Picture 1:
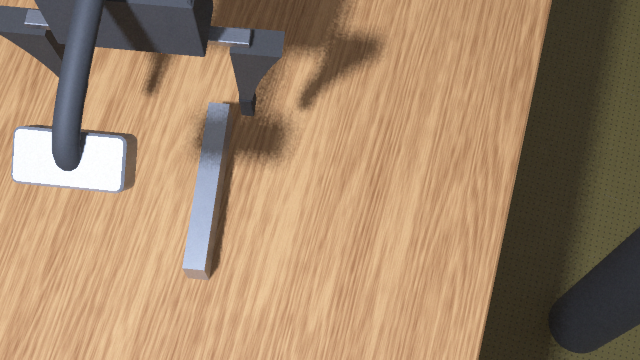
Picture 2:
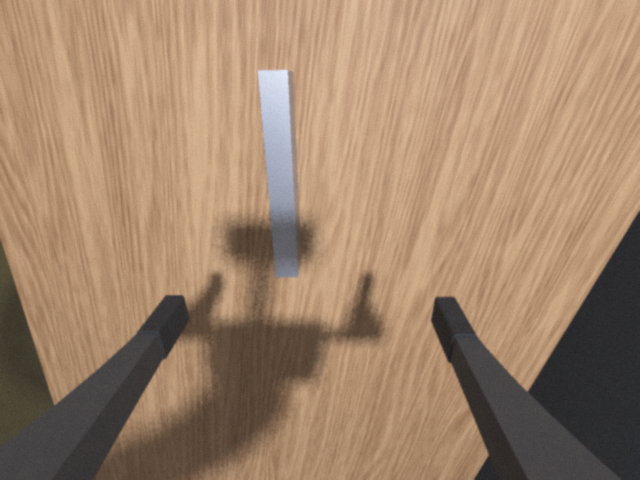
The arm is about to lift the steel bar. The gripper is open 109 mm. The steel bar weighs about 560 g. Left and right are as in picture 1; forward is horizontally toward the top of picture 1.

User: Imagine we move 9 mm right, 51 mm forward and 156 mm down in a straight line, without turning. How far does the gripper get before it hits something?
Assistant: About 127 mm
